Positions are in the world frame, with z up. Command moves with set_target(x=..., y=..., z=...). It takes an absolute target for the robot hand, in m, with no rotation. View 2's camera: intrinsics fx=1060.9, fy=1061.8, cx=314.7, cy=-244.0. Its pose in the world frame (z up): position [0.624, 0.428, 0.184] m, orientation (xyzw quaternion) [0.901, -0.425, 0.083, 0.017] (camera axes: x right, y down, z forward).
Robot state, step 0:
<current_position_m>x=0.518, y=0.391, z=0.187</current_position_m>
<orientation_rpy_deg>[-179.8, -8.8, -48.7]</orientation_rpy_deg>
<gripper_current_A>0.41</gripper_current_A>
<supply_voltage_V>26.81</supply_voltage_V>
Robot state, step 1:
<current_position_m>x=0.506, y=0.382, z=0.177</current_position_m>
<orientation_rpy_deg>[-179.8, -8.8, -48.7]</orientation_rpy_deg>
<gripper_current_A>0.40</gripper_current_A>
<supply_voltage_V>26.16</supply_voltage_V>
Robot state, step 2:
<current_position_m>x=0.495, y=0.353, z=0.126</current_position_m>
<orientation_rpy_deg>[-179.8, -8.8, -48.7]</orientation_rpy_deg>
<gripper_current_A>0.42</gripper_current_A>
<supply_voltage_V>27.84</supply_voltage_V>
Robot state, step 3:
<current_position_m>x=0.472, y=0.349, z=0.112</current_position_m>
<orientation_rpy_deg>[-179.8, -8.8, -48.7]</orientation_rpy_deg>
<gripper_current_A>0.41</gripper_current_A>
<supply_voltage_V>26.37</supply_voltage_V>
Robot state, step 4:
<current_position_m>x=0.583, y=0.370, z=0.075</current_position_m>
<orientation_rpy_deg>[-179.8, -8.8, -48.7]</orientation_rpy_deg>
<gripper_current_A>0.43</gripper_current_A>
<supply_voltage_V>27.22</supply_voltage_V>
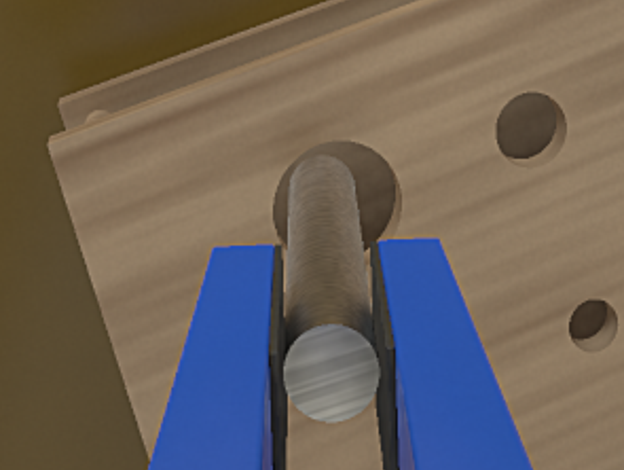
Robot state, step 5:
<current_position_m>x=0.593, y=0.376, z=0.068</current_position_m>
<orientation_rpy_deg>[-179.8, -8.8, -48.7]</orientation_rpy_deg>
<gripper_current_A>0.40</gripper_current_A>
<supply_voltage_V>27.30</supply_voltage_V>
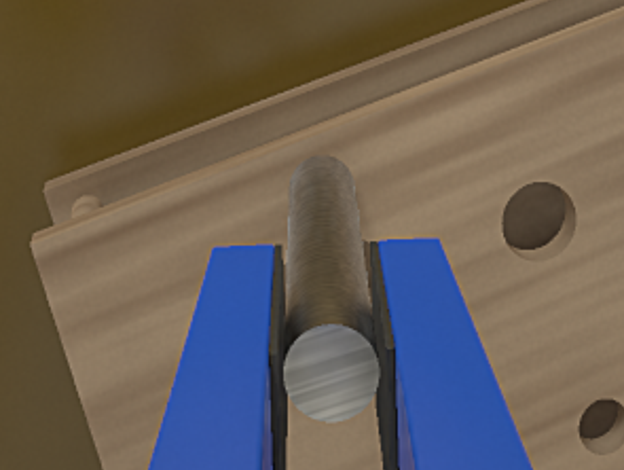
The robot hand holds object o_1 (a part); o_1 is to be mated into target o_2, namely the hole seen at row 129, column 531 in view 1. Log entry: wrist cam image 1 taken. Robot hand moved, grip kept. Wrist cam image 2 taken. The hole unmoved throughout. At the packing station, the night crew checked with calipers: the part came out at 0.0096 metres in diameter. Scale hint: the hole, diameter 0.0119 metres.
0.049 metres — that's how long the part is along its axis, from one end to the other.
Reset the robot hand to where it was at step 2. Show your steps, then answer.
Now at x=0.593, y=0.376, z=0.068
Move by x=-0.098, y=-0.023, z=0.058
x: 0.593 - 0.098 = 0.495
y: 0.376 - 0.023 = 0.353
z: 0.068 + 0.058 = 0.126
=> set_target(x=0.495, y=0.353, z=0.126)
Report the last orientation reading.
[-179.8, -8.8, -48.7]
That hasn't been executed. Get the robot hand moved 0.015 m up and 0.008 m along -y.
set_target(x=0.593, y=0.368, z=0.083)
